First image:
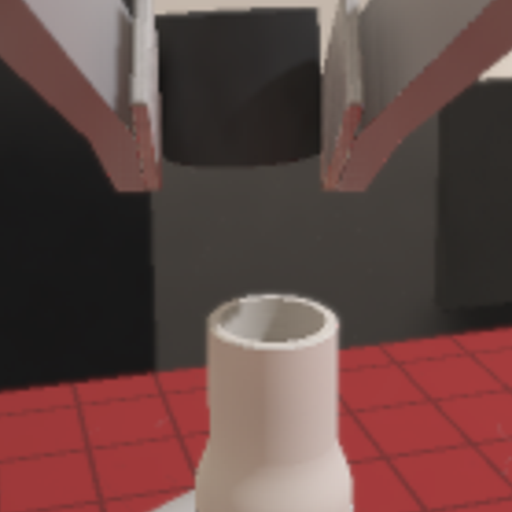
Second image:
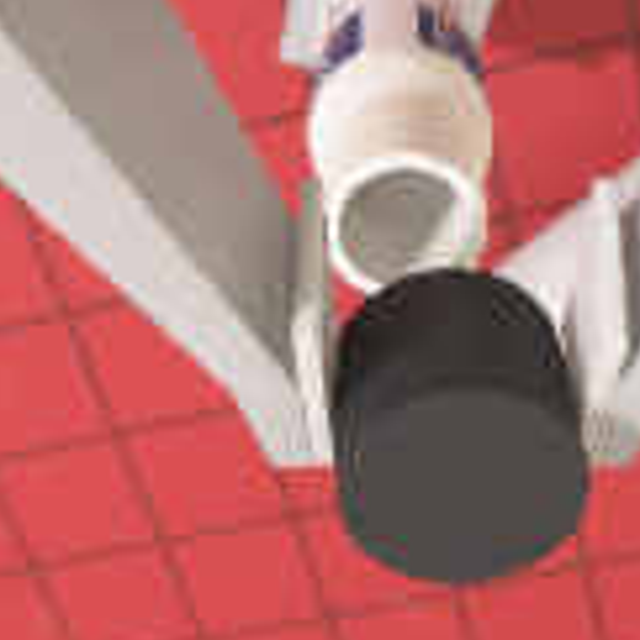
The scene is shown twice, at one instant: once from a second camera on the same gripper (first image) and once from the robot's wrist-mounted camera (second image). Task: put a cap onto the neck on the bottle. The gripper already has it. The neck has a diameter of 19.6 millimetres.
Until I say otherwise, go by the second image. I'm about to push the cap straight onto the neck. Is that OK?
No. Tilt the cap's rear end 4.8° to the near side, pivoting on its leading end. Move the cap 0.004 m left and 0.004 m to the near side. Then guide it straight on.
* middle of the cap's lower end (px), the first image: [243, 153]
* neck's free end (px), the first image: [272, 319]
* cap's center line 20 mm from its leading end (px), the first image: [236, 17]
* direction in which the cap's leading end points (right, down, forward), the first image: [0.05, 0.99, 0.14]
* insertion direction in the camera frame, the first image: [0.02, 0.98, 0.22]
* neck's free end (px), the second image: [405, 229]
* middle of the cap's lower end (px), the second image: [447, 362]
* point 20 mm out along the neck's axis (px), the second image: [408, 312]
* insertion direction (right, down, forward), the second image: [-0.02, -0.52, 0.85]
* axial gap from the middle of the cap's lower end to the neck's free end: 0.025 m
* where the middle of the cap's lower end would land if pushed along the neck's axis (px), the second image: [438, 254]
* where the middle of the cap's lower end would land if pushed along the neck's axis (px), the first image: [245, 311]
